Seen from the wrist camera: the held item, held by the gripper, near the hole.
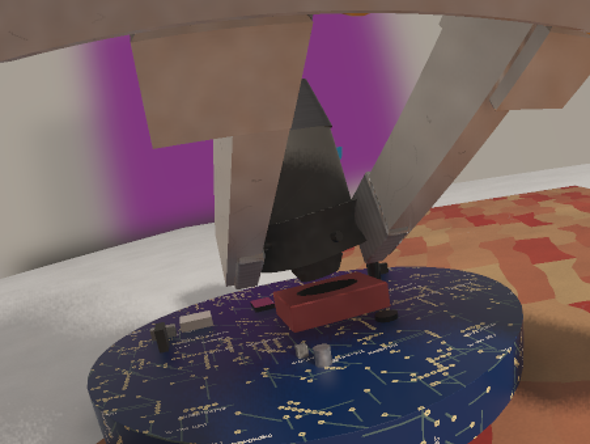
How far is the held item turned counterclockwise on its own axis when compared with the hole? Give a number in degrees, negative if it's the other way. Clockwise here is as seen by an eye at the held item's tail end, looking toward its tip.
24
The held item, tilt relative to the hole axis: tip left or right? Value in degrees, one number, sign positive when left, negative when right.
-5
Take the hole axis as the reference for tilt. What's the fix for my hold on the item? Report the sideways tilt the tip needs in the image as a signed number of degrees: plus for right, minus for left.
-5°
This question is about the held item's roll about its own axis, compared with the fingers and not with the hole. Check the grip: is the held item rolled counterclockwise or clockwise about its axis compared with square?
Counterclockwise
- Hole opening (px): (327, 287)
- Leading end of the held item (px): (320, 274)
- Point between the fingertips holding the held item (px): (304, 244)
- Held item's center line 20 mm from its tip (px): (302, 207)
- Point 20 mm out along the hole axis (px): (315, 218)
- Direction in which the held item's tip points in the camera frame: [0.28, 0.96, 0.05]
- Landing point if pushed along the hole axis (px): (322, 286)
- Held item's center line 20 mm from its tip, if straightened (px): (308, 206)
